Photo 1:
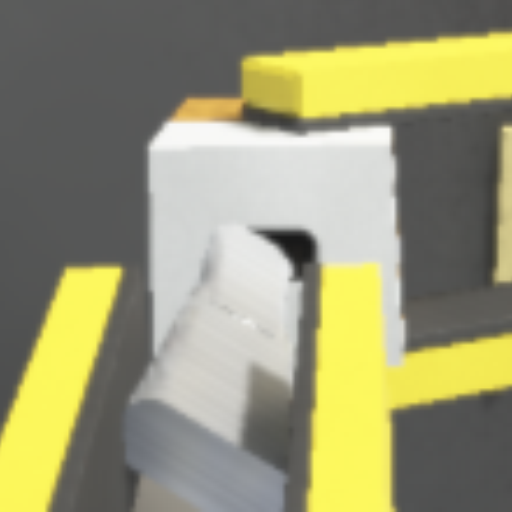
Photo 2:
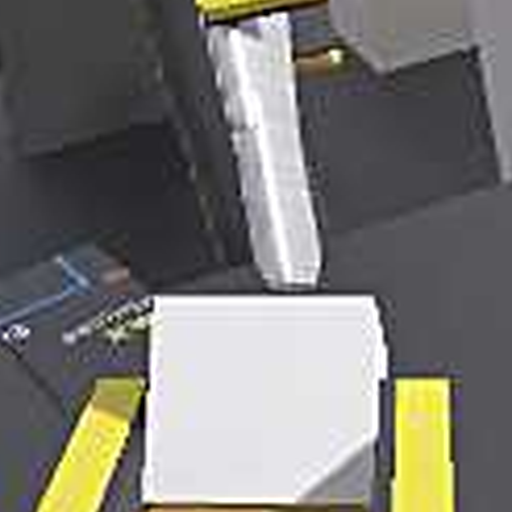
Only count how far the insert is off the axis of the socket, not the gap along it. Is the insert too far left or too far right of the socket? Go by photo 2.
right
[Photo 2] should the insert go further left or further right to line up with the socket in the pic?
further left
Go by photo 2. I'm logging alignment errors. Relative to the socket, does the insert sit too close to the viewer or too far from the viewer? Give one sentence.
It sits too far from the viewer.
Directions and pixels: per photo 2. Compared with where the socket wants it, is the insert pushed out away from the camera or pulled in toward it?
Pushed out
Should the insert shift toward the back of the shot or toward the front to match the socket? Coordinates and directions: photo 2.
Toward the front
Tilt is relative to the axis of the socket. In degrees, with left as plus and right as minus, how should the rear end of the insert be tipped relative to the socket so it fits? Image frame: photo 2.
-11°
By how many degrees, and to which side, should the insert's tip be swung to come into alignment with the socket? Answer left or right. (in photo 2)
11 degrees, left
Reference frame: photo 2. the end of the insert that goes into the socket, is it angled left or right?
right
